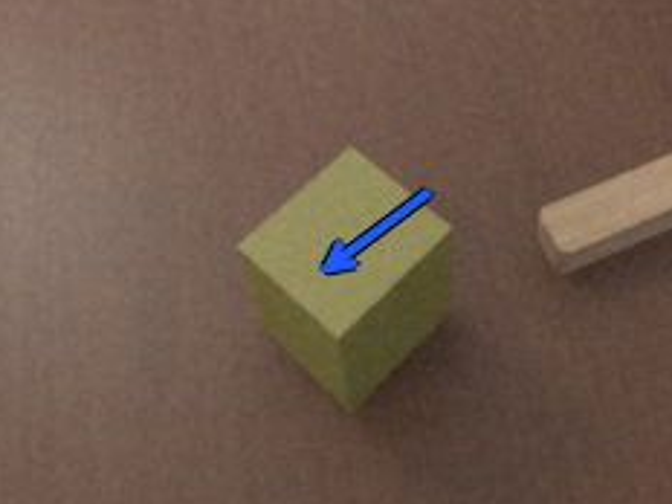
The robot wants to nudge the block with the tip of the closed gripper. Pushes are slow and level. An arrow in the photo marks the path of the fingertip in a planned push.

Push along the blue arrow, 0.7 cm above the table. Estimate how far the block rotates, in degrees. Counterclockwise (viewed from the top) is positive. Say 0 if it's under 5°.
35
